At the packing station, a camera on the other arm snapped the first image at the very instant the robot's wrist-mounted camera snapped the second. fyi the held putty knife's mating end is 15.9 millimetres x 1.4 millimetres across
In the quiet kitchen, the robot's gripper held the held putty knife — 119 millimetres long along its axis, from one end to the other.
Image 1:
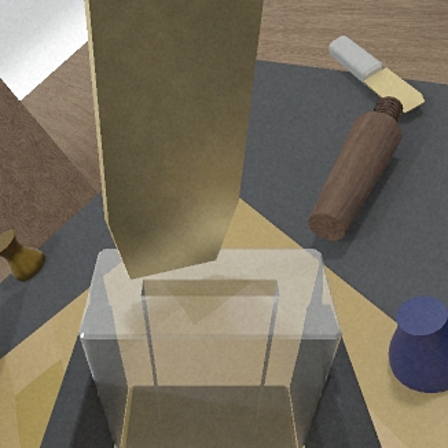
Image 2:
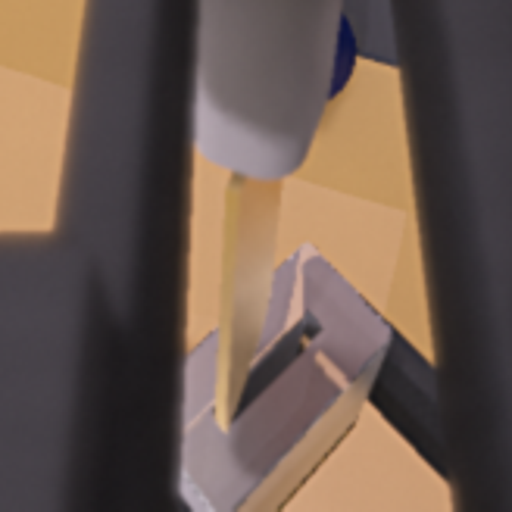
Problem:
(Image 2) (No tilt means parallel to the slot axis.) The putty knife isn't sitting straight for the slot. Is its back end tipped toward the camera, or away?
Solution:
Away
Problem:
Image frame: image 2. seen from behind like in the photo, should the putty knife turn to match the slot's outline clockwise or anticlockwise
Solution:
clockwise
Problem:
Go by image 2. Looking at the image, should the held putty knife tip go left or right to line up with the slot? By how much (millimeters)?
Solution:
3 mm right
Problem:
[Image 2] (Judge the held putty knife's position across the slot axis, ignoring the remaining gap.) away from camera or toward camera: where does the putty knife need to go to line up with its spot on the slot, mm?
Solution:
away from camera, 3 mm
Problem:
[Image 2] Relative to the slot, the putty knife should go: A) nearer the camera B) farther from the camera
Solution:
B
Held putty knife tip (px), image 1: (173, 268)
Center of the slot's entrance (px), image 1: (210, 287)
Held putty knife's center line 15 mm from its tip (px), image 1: (176, 147)
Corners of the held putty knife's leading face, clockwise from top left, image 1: (128, 276), (213, 257), (216, 260), (130, 280)
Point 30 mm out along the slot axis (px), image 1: (212, 10)
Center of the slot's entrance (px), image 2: (269, 367)
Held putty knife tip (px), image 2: (241, 383)
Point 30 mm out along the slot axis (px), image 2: (289, 273)
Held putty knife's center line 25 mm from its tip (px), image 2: (250, 278)
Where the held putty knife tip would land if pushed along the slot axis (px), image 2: (240, 390)
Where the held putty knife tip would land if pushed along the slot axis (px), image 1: (174, 284)
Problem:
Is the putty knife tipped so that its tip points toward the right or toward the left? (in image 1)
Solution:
Its tip points toward the left.
